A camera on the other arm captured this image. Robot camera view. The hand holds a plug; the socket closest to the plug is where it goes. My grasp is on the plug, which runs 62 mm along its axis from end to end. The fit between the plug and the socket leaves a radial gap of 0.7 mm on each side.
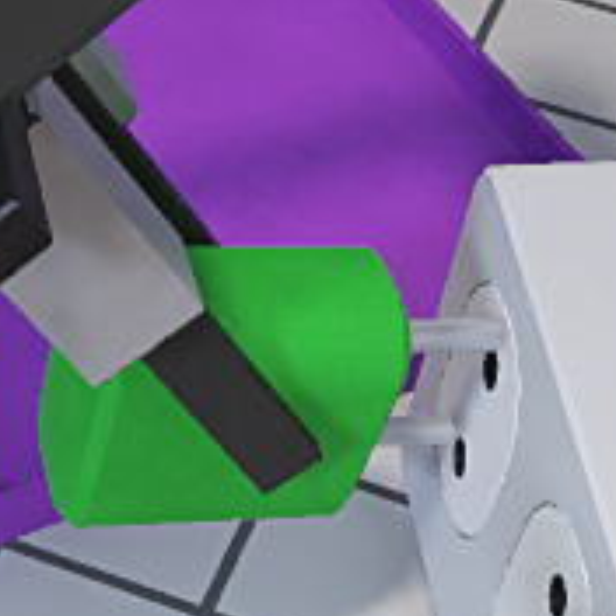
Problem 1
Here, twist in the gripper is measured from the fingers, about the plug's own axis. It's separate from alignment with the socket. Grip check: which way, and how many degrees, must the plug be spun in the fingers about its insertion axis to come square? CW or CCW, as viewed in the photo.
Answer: CCW 9°
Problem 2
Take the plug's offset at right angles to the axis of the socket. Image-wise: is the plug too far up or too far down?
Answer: Too far up
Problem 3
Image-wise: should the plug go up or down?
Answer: Down
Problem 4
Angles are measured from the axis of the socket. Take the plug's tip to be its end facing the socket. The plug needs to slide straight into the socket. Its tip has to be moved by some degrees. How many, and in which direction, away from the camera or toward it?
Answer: 11 degrees, toward the camera.
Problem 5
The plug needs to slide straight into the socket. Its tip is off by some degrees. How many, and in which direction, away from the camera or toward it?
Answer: 11 degrees, away from the camera.
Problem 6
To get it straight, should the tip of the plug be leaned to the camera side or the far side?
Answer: Lean it 11° to the camera side.
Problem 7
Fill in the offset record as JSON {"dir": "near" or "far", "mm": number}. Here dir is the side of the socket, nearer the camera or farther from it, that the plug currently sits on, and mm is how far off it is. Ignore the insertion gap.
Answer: {"dir": "near", "mm": 6}
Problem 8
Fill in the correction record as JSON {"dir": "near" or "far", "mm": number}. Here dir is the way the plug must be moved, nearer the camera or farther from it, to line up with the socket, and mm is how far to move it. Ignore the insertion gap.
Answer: {"dir": "far", "mm": 6}
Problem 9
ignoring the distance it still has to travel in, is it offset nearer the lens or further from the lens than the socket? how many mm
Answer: nearer the lens, 6 mm
